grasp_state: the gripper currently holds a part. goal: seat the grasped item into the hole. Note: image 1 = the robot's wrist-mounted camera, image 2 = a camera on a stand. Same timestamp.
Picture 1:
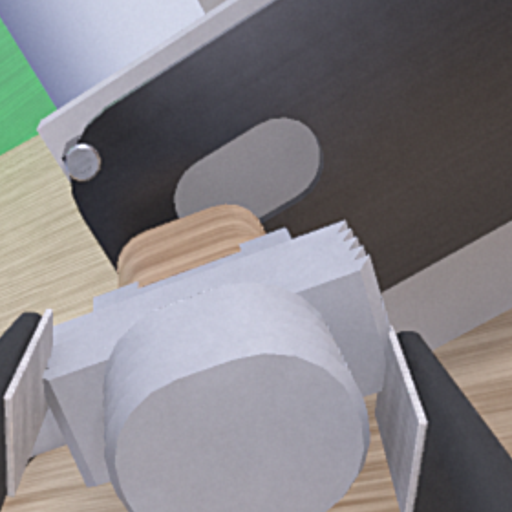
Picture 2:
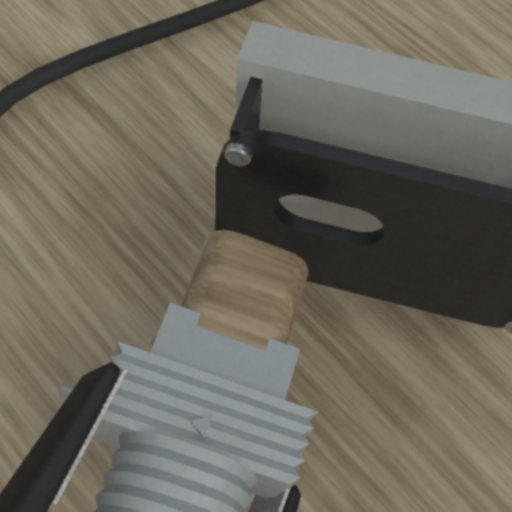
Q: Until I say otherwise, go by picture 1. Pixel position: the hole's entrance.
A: [248, 181]

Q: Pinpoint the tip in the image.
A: [190, 253]

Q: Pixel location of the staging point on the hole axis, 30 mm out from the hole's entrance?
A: [270, 221]

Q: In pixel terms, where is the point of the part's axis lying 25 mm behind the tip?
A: [203, 309]

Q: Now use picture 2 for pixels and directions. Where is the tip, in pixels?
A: [258, 253]

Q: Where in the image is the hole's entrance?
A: [328, 220]

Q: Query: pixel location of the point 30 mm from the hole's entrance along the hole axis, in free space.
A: [298, 329]

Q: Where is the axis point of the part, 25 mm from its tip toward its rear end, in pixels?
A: [225, 350]

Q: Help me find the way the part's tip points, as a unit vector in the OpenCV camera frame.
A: [0.25, -0.78, 0.58]

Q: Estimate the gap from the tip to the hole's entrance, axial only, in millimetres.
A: 11.9

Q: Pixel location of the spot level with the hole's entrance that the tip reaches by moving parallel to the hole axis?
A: [271, 212]

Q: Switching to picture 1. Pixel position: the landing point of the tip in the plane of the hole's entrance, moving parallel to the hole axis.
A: [186, 236]

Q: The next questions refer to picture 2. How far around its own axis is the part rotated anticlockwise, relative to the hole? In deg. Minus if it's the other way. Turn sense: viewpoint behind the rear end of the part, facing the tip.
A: -11

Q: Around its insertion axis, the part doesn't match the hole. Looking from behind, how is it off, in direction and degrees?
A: Clockwise by 11°

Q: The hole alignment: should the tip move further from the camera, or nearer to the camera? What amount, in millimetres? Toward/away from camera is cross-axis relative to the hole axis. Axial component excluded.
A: 4.0 mm nearer

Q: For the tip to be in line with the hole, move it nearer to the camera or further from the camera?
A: Nearer

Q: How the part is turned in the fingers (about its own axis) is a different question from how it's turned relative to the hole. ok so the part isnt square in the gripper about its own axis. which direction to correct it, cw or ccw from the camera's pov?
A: cw

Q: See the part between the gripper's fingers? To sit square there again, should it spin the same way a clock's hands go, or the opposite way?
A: It should spin the same way as a clock's hands, by 21°.

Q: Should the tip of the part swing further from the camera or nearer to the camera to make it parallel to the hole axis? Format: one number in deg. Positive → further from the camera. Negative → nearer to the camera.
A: 5

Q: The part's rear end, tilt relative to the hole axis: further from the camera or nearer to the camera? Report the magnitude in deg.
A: 5° further
